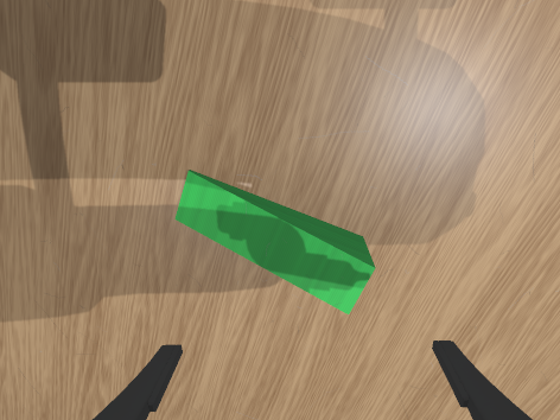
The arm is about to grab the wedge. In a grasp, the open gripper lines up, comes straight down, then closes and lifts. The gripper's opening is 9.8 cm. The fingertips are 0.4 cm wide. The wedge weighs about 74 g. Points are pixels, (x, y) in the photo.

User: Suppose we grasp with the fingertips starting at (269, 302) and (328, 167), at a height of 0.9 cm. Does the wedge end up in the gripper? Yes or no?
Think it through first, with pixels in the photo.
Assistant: Way in: clear.
The fingers overlap it by 1.9 cm from their tips.
Width at the pads: 3.2 cm
Once gripped, the pads press on it head-on.
Weight: about 74 g
Center of mass: (294, 245), 0.1 cm horizontally from the middle of where it's gripped
The pads can hold that.
Answer: Yes
